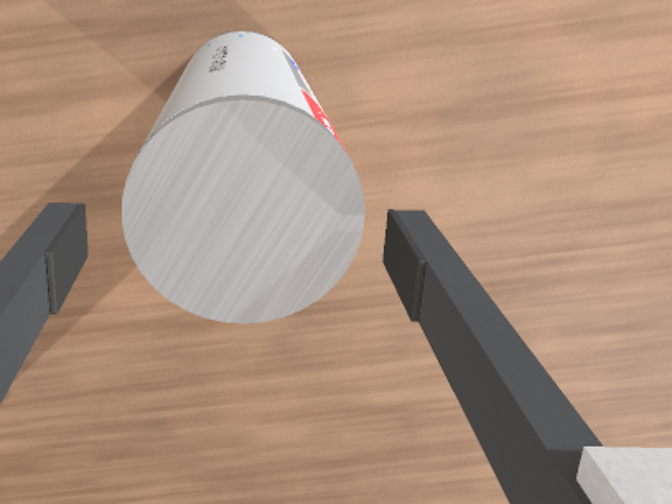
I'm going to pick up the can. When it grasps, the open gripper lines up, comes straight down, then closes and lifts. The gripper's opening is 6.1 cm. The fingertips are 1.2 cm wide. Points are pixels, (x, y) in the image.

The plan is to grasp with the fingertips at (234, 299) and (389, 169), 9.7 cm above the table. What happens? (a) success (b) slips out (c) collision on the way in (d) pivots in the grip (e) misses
b
